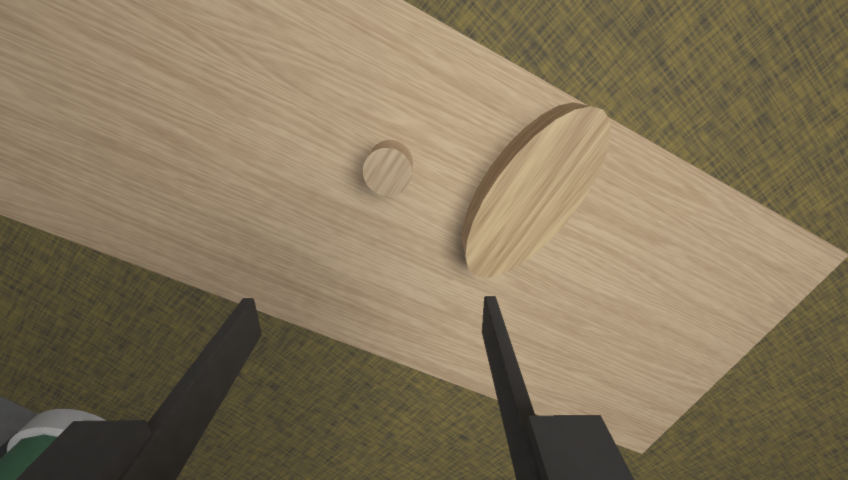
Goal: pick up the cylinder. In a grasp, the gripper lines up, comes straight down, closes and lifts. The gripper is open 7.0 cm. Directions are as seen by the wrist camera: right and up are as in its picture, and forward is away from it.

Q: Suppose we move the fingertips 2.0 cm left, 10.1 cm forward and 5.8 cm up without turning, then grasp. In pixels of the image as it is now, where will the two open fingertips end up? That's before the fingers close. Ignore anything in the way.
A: (300, 180) and (421, 179)

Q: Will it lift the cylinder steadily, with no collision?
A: No.

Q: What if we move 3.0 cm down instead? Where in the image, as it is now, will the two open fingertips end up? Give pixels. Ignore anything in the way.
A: (259, 409) and (482, 407)

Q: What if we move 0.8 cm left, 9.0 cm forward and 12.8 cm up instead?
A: (315, 48) and (443, 47)

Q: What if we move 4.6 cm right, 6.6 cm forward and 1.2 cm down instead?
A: (412, 313) and (556, 312)

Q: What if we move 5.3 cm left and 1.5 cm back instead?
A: (43, 326) and (299, 324)
